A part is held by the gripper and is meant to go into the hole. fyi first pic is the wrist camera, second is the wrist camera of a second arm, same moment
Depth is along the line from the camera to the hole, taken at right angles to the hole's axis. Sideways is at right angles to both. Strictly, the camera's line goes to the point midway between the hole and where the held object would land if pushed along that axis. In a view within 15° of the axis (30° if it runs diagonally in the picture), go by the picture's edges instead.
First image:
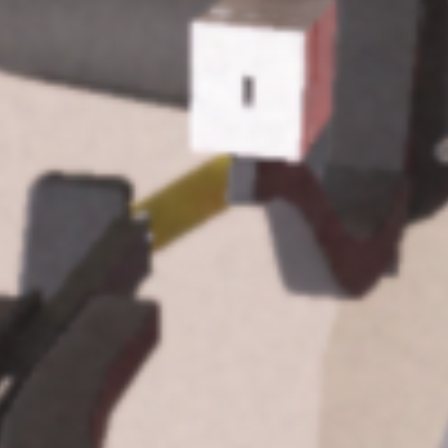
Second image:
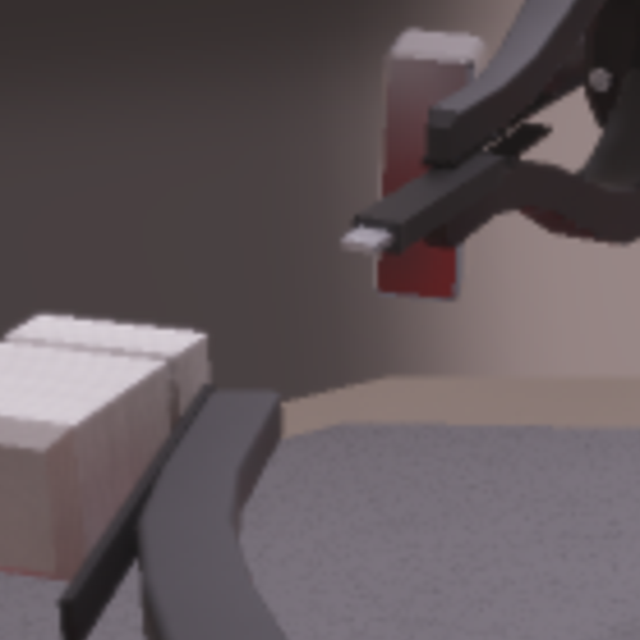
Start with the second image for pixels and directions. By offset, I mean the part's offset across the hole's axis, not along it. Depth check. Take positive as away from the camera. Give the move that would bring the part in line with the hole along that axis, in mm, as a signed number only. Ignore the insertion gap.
+3.8

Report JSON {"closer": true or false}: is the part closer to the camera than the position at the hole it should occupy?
{"closer": true}
